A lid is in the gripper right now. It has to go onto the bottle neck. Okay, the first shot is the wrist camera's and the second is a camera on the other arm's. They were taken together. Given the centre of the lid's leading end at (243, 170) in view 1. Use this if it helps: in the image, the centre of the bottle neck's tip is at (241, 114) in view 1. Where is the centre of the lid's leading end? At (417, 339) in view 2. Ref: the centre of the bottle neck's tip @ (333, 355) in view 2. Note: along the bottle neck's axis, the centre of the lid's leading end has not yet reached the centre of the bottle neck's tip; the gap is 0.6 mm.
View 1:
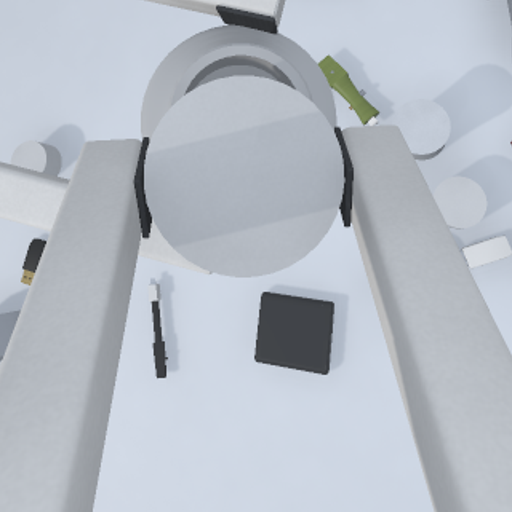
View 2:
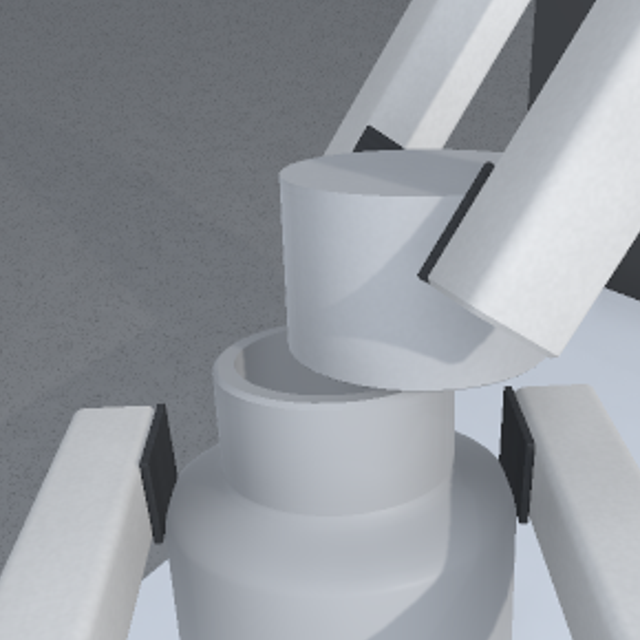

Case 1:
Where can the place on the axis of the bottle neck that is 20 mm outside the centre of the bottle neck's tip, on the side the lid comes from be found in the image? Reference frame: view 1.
(244, 107)
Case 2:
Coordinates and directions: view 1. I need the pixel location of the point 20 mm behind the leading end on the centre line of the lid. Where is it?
(244, 174)
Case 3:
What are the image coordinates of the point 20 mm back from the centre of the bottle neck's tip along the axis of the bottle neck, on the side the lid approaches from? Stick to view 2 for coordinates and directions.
(327, 217)
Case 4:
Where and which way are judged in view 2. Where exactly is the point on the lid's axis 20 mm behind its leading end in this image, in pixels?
(418, 204)
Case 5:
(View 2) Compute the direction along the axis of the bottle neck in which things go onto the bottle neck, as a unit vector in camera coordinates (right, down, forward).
[0.04, 0.94, 0.35]
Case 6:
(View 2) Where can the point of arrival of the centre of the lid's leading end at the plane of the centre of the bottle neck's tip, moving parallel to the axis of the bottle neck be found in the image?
(417, 343)
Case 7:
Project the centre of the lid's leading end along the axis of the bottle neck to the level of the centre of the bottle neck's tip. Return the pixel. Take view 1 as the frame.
(243, 170)
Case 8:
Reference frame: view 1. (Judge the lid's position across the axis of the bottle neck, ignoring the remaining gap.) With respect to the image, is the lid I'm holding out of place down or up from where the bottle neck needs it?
down
